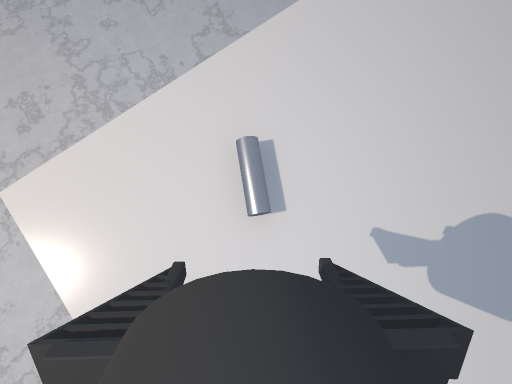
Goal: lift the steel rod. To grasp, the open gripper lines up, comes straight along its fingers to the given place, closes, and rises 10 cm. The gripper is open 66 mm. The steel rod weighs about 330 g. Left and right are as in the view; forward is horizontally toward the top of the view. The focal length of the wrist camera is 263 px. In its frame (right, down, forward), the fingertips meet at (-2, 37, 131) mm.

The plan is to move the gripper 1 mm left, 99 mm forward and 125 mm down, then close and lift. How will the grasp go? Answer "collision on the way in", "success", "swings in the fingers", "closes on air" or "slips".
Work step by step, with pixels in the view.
Open fingertips: (219, 157) and (283, 156)
Their height above the table: 32 mm
Way in: clear.
Between the pads: nothing. They close 6 mm short of it.
Answer: closes on air

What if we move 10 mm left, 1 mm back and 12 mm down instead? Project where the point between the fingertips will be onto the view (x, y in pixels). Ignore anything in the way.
(234, 265)

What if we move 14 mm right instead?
(280, 266)
